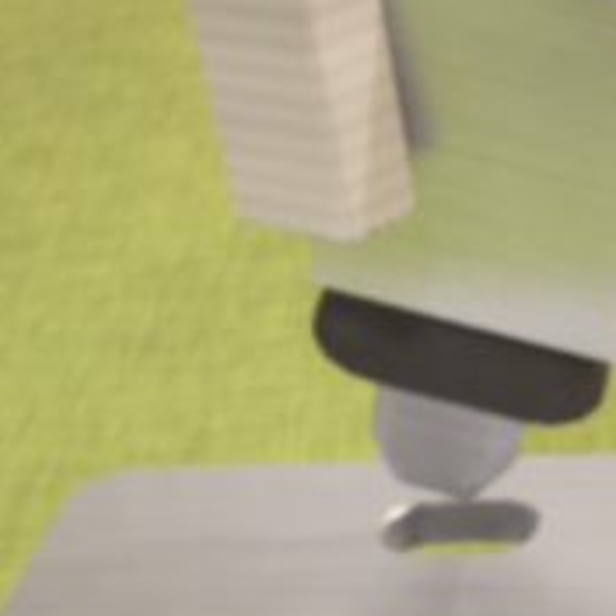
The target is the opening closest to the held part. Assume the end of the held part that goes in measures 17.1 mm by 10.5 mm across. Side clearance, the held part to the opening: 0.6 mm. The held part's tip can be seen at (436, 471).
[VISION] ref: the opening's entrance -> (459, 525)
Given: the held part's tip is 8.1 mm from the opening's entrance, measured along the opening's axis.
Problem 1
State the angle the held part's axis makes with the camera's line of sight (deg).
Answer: 48
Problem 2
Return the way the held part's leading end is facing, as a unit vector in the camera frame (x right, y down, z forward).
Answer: [-0.21, 0.67, 0.71]
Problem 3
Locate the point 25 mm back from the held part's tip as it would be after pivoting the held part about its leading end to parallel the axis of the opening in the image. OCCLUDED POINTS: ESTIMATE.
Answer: (408, 267)
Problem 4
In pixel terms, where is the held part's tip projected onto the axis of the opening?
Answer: (451, 465)
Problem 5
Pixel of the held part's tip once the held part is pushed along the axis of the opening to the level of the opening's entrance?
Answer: (444, 531)
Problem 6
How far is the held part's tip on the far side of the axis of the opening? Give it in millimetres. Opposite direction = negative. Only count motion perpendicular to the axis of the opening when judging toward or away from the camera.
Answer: -0.9
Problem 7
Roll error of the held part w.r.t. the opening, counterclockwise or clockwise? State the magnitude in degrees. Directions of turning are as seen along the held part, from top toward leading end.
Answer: 2 deg clockwise
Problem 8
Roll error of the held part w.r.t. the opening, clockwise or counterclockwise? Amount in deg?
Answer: 2 deg clockwise
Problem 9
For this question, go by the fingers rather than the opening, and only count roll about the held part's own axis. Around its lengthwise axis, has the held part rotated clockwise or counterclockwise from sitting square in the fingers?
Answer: Counterclockwise
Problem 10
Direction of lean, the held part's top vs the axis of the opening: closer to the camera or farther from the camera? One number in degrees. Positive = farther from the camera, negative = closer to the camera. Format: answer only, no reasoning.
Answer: -15
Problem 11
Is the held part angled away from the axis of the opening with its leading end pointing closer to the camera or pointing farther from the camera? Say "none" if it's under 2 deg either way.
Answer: Farther
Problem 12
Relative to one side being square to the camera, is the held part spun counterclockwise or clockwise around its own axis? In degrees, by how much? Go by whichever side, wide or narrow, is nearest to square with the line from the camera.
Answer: 2 deg clockwise
